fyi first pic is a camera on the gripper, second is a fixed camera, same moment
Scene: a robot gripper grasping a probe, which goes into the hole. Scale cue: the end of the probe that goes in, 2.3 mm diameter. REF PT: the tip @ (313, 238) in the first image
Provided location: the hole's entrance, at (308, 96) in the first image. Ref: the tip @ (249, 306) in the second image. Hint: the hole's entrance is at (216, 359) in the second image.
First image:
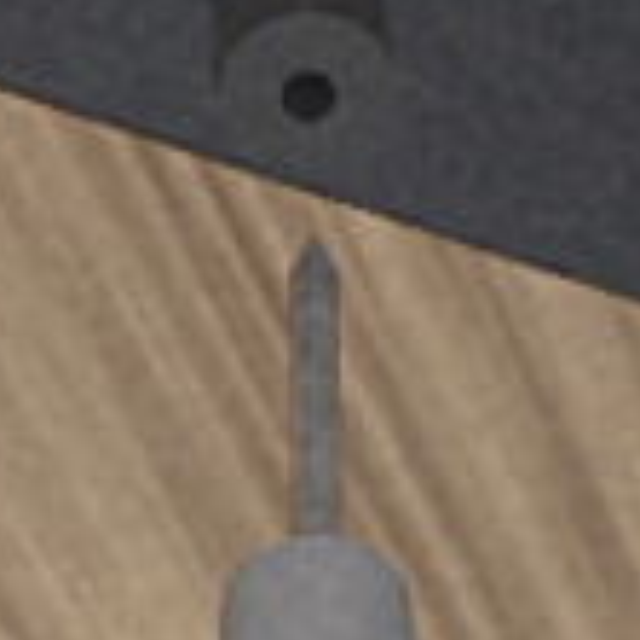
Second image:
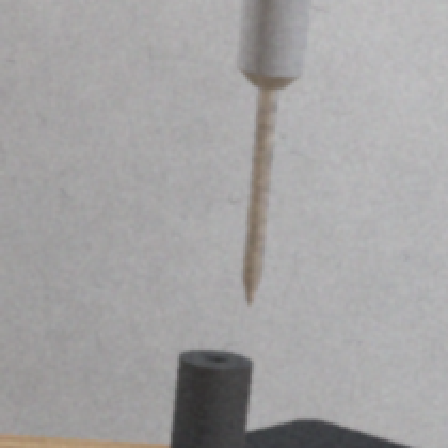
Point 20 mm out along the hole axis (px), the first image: (338, 327)
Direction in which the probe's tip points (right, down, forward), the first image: [-0.02, -0.67, 0.75]
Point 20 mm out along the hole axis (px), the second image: (233, 193)
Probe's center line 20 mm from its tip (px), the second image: (264, 140)
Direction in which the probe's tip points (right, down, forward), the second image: [-0.15, 0.94, 0.30]
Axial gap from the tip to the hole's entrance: 7 mm
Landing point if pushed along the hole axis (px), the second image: (243, 364)
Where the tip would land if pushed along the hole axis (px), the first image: (304, 160)

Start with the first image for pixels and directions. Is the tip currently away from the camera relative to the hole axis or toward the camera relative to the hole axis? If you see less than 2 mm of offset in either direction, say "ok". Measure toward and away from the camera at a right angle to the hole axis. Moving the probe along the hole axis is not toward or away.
Away

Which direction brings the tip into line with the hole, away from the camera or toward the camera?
Toward

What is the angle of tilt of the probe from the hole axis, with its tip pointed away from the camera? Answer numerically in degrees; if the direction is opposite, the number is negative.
0

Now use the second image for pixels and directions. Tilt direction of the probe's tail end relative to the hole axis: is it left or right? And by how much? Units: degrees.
1° left

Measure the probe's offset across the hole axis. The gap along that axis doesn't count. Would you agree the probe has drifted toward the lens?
Yes
